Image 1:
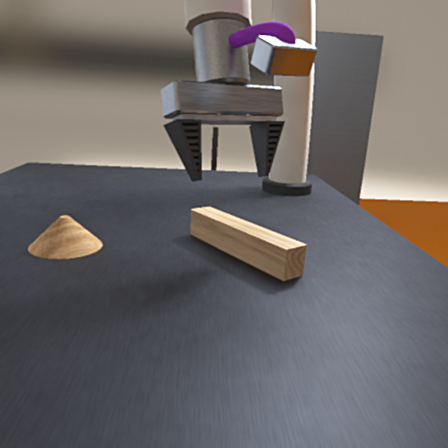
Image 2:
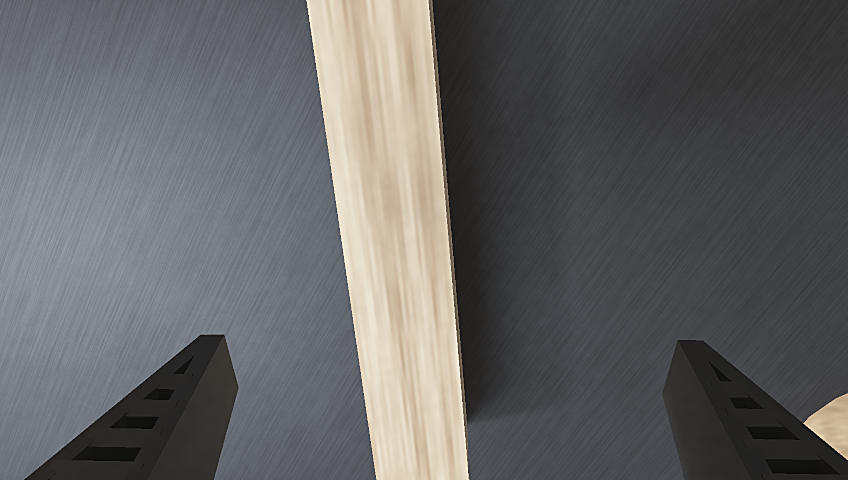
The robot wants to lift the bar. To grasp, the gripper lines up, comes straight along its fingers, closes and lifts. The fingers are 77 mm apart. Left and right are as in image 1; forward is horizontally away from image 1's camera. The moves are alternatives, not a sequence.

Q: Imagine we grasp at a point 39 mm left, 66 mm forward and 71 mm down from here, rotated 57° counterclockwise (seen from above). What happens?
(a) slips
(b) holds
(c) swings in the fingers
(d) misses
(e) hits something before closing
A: a

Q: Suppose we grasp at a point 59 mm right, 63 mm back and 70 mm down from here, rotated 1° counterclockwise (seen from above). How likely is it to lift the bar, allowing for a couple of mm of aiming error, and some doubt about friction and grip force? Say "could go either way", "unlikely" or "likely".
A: likely

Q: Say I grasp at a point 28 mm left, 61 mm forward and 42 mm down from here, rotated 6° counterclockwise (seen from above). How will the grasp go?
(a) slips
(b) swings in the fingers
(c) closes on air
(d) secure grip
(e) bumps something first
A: c

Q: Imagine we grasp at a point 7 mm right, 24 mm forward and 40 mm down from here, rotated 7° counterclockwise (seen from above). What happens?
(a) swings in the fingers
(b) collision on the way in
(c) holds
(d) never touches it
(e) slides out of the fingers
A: d

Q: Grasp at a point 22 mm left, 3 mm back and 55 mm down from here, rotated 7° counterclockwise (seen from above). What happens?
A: A finger hits the bar on the way in.

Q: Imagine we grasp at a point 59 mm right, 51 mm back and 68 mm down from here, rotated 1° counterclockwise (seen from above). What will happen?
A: It's held firmly, and lifts cleanly.

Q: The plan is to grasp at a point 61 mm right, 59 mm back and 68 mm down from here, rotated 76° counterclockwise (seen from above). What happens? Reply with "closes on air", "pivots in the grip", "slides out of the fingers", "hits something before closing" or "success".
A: hits something before closing

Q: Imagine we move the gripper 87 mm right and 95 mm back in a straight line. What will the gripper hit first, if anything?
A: Nothing

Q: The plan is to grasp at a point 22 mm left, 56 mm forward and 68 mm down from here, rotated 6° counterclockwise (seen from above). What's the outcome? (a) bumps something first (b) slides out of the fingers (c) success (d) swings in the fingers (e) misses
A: c

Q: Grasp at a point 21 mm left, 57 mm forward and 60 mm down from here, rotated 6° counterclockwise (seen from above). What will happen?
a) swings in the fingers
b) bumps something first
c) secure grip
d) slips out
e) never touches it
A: c

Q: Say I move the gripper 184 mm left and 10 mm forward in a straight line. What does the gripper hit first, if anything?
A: Nothing

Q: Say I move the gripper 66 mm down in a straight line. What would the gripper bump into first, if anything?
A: Nothing
